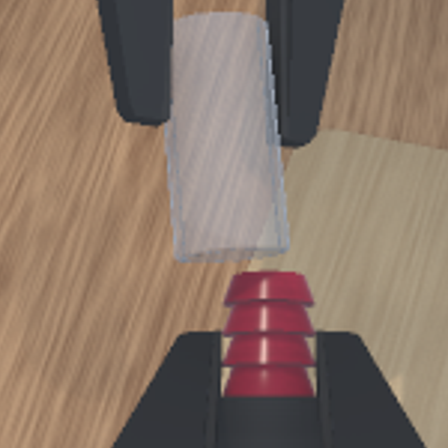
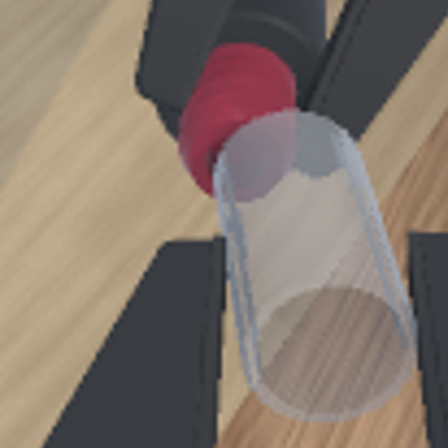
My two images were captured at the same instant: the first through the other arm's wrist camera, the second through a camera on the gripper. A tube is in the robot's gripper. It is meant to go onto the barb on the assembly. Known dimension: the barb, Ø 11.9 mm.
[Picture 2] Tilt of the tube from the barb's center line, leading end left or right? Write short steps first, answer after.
Leading end at (288,175)
20 mm back along its center line: (315,286)
If it were straight, that would be at (288,289)
The difference has a component of 27.0 px right
At about 11.66 px/mm, that's 27.0 / 11.66 = 2.3 mm
Its back end leans asin(2.3 / 20) = 7° that way, so its leading end points left
Answer: Left

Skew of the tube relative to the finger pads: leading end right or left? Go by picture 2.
Left

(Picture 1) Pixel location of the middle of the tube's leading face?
(232,255)

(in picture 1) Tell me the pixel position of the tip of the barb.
(268,276)

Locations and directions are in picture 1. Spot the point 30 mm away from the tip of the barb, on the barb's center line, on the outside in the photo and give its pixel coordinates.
(268,53)

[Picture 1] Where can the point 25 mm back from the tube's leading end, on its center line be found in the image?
(215,64)

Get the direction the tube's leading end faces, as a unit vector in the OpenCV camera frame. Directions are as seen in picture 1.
[0.10, 0.98, -0.17]

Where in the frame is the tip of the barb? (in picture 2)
(236,162)

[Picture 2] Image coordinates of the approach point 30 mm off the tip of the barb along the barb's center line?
(225,339)

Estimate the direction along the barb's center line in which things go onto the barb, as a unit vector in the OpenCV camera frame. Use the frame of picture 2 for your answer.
[0.00, -0.45, 0.90]

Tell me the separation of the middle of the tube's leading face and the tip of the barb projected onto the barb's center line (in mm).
2.3 mm

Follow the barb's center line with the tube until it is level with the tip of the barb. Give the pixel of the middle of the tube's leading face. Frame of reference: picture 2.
(288,164)

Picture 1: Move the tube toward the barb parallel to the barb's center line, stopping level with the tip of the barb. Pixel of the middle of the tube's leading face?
(232,273)

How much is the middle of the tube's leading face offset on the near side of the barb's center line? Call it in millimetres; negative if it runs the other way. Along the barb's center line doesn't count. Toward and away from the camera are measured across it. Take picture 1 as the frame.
2.2
